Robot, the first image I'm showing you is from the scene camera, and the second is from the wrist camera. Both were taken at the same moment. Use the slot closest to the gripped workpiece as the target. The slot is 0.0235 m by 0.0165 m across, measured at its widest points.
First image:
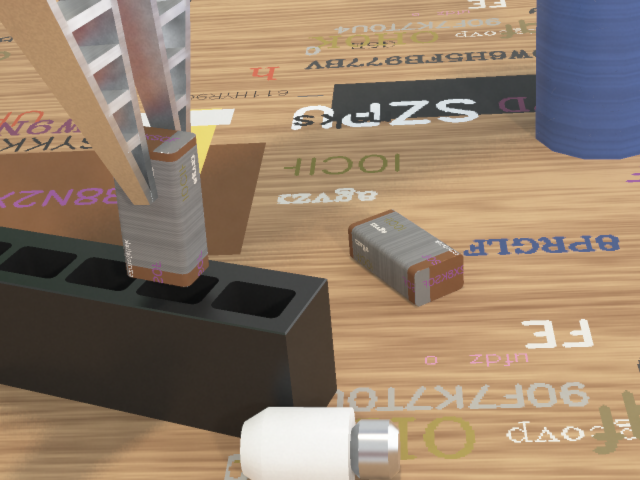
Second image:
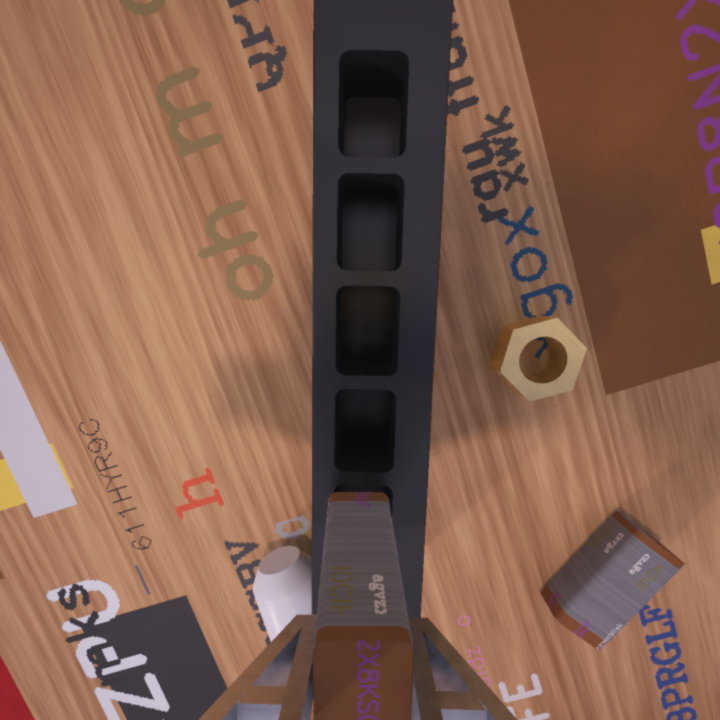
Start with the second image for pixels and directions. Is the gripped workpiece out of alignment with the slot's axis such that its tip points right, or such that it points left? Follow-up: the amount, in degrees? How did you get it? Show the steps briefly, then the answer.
Tip at [358, 531]
30 mm back along its center line: [360, 622]
If it were straight, that would be at [355, 619]
The difference has a component of 5.4 px right
At about 5.12 px/mm, that's 5.4 / 5.12 = 1.1 mm
Its back end leans asin(1.1 / 30) = 2° that way, so its tip points left
So: 2 deg left
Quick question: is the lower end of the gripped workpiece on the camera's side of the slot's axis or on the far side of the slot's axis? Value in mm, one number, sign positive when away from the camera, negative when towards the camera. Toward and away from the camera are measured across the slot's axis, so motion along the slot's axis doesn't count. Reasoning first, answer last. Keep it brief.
The second image: tip at [358, 531], slot at [362, 523]
The first image: tip at [168, 270], slot at [177, 286]
Let g be the gap along the axis, d the offset away from the second image's camera, and s the offset to the right in the second image
s ≈ -1.1 mm
In the second image it looks 1.8 mm out along the axis: 0.52 g + 0.86 d + 0.01 s = 1.8
In the first image it looks 5.5 mm out along the axis: 0.85 g - 0.29 d + 0.43 s = 5.5
Solving: g = 6.4 mm, d = -1.8 mm
So: -1.8
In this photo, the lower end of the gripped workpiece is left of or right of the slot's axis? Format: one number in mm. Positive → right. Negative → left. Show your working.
Tip at [358, 531], slot at [362, 523]
Gap along the axis ≈ 6.4 mm
Pushed straight in, it lands at [358, 518]
Its miss has a component of 3.9 px left
Scale that way ≈ 3.54 px/mm
Offset = 3.9 / 3.54 = 1.1 mm
So: -1.1
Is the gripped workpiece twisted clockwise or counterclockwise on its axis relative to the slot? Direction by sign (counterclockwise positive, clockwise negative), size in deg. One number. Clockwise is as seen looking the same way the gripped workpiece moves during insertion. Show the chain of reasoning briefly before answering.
Across its tip, its midline runs from [328, 531] to [387, 531]
Matched to the slot, that would run from [328, 530] to [387, 531]
So it's rolled about 1° counterclockwise
So: 1
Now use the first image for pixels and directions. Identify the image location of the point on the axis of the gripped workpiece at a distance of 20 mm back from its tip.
[161, 214]
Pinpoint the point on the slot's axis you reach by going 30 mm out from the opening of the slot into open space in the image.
[163, 203]
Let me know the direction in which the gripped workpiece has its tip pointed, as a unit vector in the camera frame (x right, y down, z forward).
[0.04, 0.88, 0.48]
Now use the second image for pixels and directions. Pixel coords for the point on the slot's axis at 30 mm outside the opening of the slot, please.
[361, 602]
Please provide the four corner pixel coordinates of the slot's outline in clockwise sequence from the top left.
[333, 483], [393, 485], [390, 562], [332, 560]
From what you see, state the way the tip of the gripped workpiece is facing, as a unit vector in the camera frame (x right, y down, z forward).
[-0.01, -0.19, 0.98]
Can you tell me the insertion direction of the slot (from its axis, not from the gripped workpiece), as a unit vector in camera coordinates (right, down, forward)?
[0.02, -0.16, 0.99]
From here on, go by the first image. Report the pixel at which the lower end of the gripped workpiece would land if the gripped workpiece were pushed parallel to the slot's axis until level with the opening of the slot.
[171, 287]
